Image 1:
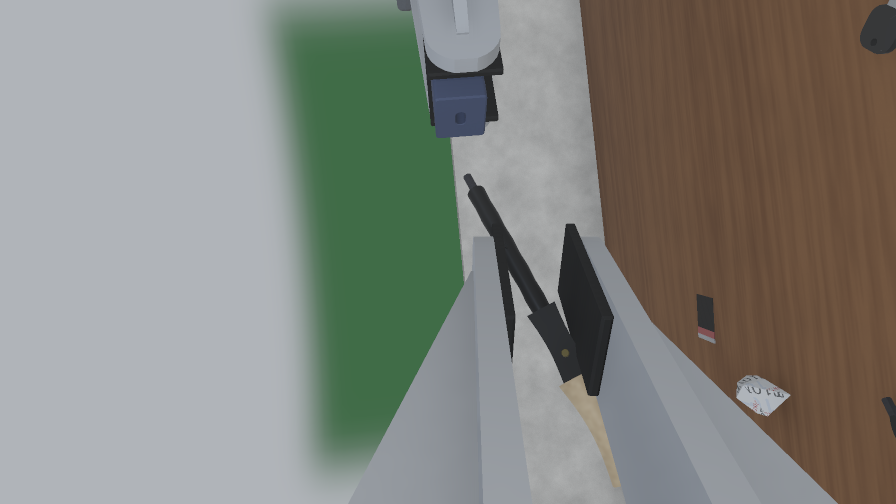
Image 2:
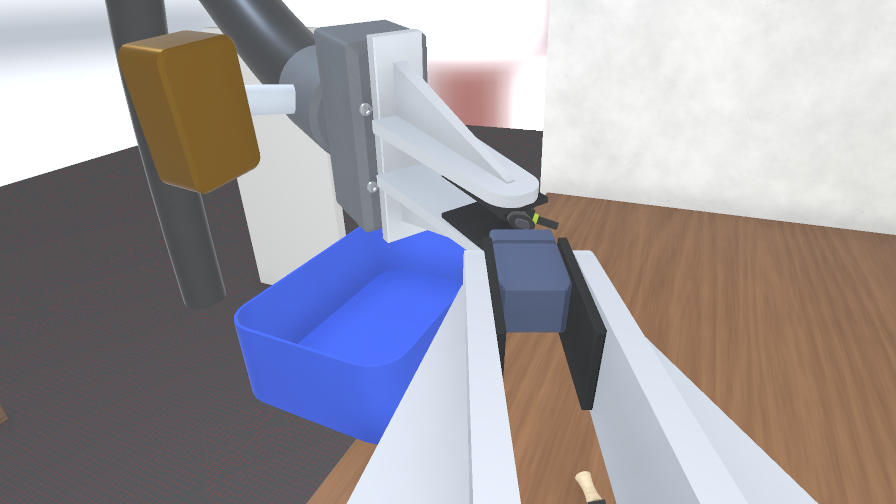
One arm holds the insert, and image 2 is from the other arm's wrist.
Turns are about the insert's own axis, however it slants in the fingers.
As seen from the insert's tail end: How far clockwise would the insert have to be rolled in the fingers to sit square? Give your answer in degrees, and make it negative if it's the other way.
16
